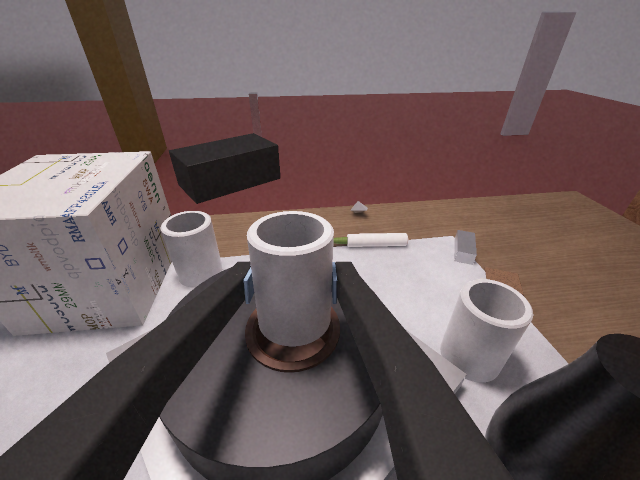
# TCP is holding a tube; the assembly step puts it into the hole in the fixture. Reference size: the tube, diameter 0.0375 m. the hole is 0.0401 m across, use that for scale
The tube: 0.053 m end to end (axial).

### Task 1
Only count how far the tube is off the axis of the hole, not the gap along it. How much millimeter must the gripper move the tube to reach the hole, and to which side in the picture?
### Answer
1 mm to the left
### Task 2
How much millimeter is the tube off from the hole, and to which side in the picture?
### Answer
1 mm to the right
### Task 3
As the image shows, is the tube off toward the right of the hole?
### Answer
Yes
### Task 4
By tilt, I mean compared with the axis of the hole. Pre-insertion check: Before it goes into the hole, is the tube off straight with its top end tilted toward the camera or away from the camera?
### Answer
Its top end is tilted 4° away from the camera.
